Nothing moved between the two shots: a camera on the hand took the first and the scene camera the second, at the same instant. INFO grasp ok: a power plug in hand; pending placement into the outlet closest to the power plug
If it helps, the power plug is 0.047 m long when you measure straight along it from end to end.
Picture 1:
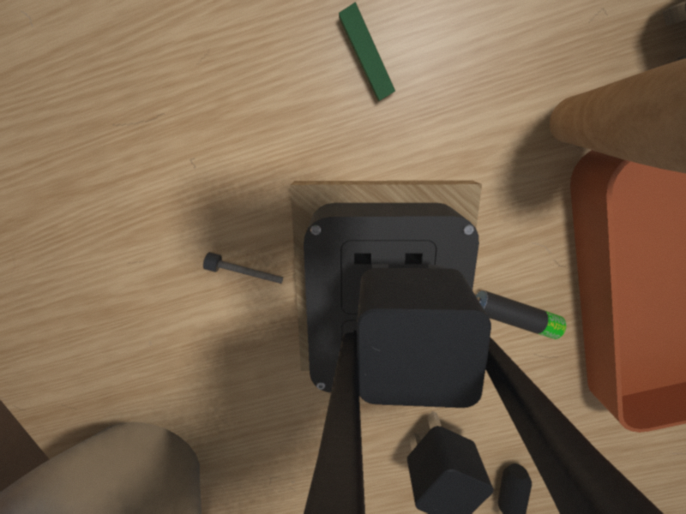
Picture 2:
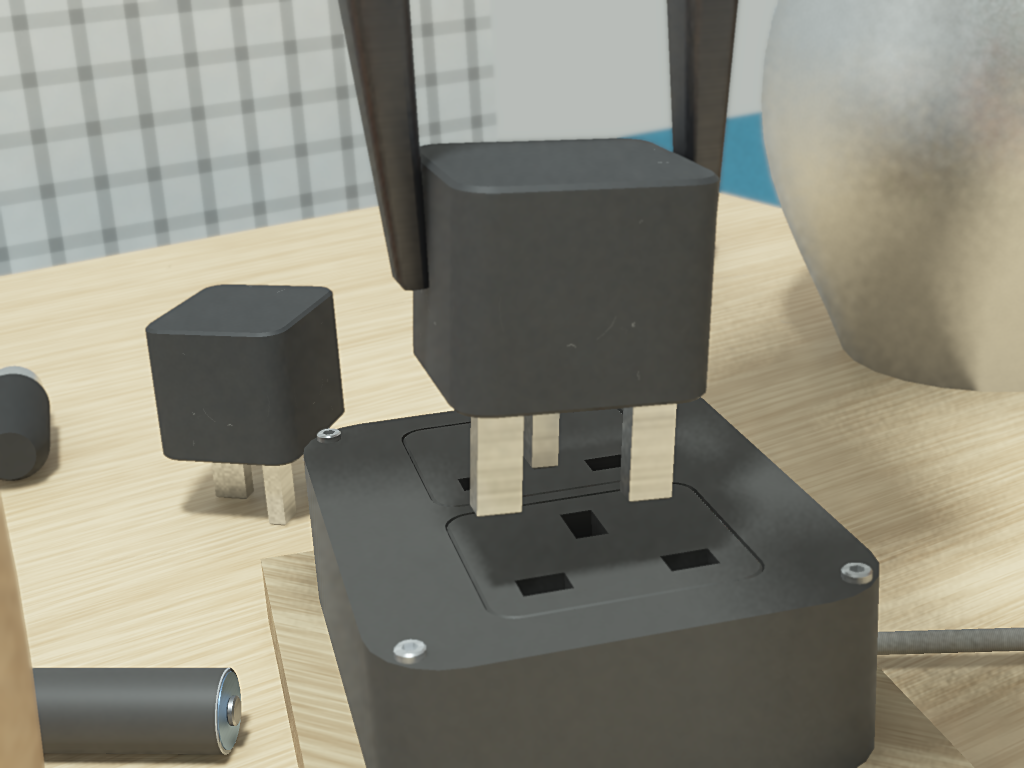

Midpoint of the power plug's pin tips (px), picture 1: [406, 290]
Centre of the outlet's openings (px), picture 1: [387, 278]
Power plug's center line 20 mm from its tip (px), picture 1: [411, 314]
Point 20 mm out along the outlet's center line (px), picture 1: [392, 299]
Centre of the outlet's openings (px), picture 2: [598, 544]
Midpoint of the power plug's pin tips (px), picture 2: [551, 478]
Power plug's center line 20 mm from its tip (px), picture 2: [555, 347]
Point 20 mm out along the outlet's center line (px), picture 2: [593, 420]
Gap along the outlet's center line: 11.9 mm
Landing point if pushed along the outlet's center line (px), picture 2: [555, 551]
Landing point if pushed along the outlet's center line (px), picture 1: [402, 278]
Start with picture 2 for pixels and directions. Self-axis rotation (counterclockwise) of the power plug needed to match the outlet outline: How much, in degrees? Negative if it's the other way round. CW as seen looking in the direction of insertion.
-1
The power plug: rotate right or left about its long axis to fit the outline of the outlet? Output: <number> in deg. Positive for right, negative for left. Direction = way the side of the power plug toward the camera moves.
-1
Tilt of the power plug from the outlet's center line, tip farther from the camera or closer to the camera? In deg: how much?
1° closer
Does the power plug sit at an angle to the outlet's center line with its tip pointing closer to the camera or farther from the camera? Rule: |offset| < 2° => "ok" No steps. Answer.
ok
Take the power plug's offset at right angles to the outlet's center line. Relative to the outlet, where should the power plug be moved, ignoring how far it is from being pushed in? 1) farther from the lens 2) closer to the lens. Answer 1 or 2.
1
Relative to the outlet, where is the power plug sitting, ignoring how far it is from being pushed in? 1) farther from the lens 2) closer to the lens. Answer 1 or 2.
2
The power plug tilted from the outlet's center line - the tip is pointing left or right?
Left
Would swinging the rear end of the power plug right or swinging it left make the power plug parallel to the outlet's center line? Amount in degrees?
4° left
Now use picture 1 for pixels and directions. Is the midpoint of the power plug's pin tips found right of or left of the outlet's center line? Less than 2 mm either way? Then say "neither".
Right
